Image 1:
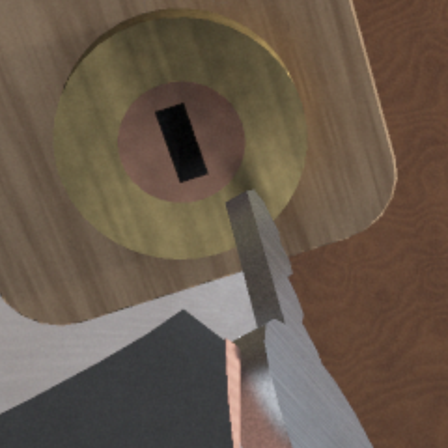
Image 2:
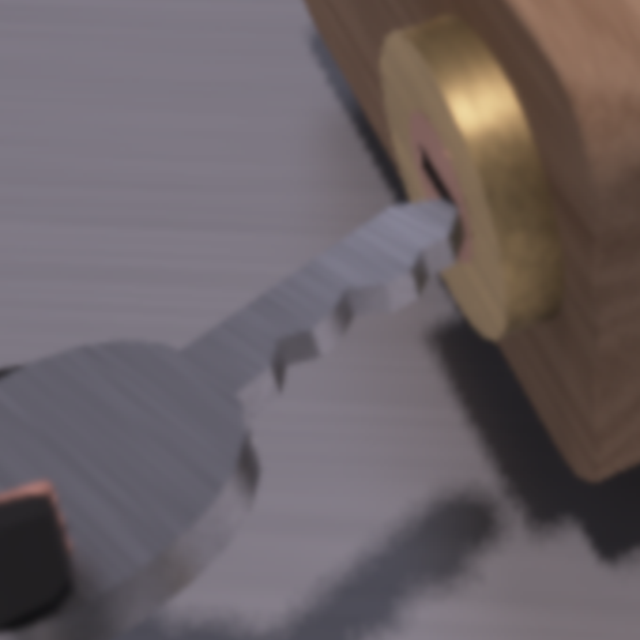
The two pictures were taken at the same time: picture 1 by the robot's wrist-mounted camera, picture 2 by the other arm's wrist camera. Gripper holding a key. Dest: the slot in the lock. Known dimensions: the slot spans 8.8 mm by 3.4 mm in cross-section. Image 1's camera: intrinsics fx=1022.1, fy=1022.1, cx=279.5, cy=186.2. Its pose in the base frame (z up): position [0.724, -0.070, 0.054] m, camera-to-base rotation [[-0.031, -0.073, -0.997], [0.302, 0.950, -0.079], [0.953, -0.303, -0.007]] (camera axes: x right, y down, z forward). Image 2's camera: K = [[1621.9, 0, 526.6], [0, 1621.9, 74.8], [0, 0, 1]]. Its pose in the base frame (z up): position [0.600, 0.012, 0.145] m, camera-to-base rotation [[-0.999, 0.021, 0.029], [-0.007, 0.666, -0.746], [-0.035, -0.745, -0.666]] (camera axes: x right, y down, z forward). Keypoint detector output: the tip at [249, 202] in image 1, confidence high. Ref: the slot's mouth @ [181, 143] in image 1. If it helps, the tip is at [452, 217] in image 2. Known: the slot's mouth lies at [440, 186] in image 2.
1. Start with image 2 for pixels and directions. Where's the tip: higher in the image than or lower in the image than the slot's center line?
Lower
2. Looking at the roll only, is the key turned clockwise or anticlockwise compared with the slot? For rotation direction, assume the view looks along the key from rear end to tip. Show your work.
Across its tip, its midline runs from [449, 203] to [456, 230]
Matched to the slot, that would run from [451, 205] to [453, 228]
So it's rolled about 14° anticlockwise
Answer: Anticlockwise
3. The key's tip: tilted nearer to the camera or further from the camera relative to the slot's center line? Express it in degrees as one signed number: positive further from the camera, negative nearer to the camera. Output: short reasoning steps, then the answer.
If it were straight, the key would be seen about 77° from end-on
It's seen about 64° from end-on
Its rear end leans 77 - 64 = 13° nearer to the camera, so its tip points further from the camera
Answer: 13
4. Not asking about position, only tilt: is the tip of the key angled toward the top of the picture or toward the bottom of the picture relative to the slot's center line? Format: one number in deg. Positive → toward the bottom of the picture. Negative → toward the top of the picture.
-14
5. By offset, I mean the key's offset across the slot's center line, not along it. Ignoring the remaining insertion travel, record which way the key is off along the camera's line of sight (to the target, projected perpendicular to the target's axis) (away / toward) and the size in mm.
Toward, 9.4 mm
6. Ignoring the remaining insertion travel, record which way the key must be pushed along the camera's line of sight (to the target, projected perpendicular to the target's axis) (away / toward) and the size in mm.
Away, 9.4 mm
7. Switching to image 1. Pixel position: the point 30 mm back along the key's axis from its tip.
[309, 411]
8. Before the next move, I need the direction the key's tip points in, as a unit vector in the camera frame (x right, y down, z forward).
[-0.20, -0.61, 0.76]
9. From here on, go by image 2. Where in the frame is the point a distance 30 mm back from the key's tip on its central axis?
[143, 434]
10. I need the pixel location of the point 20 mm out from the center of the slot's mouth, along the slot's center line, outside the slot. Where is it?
[219, 264]
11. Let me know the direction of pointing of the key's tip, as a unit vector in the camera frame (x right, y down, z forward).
[0.72, -0.47, 0.51]
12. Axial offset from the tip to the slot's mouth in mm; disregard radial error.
2.0 mm
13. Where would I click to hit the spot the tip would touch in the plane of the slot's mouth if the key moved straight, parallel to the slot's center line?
[475, 209]
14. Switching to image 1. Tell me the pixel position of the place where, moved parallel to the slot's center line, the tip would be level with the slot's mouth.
[247, 196]
